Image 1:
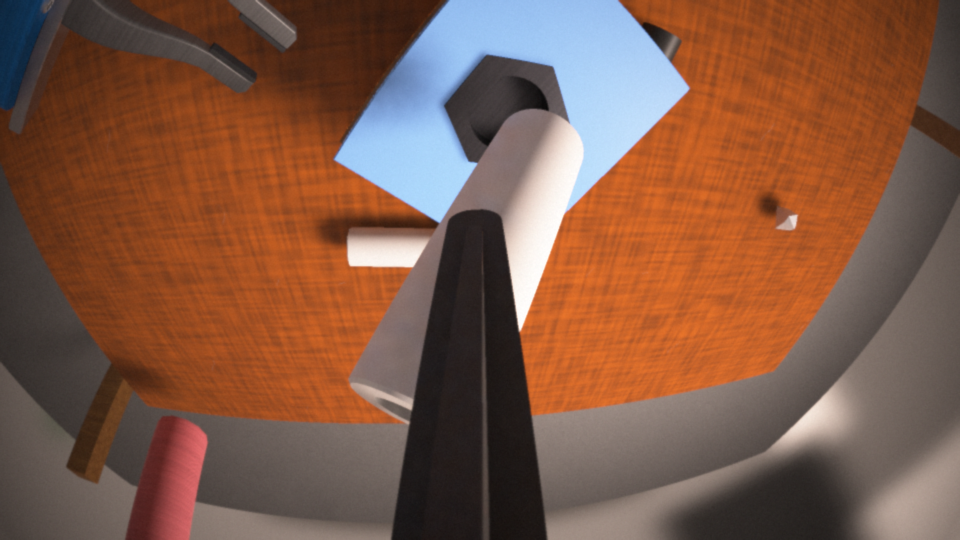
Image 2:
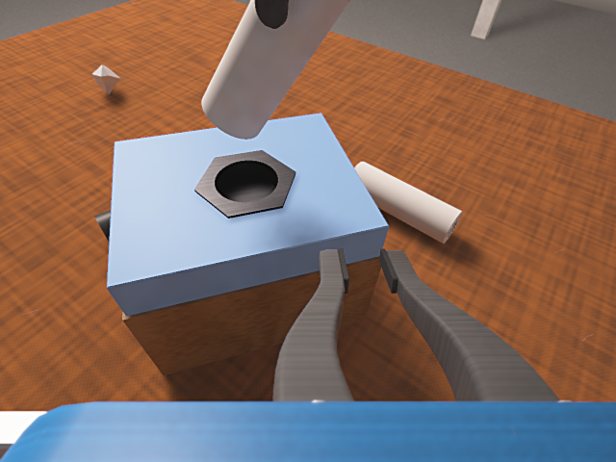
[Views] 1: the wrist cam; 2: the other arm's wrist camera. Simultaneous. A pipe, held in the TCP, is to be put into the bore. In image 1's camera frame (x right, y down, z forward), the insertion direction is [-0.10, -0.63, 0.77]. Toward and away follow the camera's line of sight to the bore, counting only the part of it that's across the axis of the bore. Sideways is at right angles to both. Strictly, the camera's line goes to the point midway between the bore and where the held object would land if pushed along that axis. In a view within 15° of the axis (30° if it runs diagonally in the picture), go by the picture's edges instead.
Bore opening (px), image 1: (509, 114)
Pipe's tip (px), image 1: (540, 146)
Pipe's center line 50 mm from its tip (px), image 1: (484, 262)
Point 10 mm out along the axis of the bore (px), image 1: (514, 122)
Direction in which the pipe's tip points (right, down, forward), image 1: [0.37, -0.76, 0.53]
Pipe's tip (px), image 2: (232, 114)
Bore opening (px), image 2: (246, 180)
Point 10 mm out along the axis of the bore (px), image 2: (244, 165)
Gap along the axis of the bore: 36.8 mm
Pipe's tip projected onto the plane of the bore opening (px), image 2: (240, 177)
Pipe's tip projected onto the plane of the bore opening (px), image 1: (518, 114)
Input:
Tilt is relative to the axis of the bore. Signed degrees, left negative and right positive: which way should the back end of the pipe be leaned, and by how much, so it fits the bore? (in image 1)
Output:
+32°
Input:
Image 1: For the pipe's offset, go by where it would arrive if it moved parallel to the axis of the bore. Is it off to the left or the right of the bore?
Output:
right
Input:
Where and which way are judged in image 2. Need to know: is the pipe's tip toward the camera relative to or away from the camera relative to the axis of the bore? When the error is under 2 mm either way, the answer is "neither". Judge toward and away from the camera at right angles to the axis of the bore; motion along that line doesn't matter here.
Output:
Away
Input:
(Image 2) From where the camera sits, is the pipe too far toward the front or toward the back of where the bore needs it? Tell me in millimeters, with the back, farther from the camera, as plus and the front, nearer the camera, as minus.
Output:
+2.6 mm
